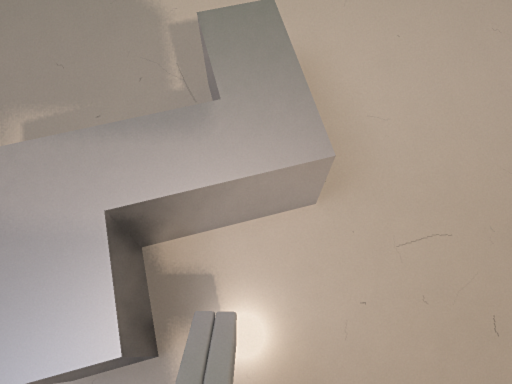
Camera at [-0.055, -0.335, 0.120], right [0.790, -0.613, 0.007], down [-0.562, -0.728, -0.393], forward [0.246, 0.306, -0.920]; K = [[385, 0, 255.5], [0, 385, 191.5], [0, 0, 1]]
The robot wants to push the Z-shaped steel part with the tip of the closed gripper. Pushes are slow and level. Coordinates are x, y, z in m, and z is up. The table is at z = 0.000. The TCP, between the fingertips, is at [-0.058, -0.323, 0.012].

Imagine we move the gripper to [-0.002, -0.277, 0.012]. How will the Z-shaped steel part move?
It slides, and turns counterclockwise by about 30° (seen from above).

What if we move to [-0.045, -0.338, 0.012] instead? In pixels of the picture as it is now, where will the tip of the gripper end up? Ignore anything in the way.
[290, 341]

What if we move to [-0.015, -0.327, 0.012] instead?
[347, 241]

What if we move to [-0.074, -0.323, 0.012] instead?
[166, 366]
